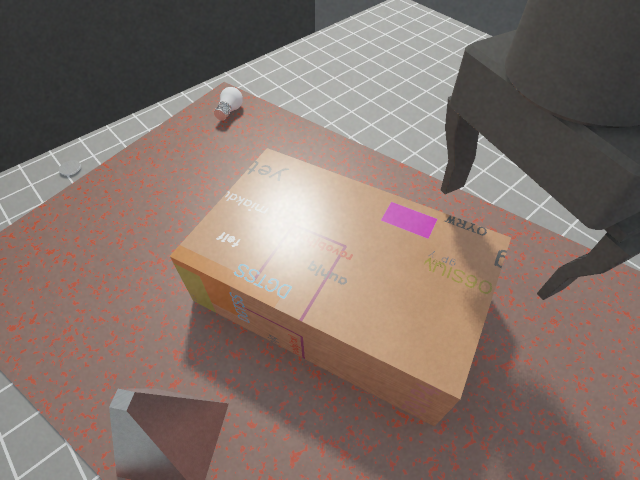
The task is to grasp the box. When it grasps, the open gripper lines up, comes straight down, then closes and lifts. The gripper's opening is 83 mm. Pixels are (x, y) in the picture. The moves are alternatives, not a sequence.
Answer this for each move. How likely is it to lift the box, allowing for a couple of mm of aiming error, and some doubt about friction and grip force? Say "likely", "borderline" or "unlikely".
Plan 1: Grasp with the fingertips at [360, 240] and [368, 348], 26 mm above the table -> unlikely
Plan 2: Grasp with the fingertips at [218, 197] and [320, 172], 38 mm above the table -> unlikely
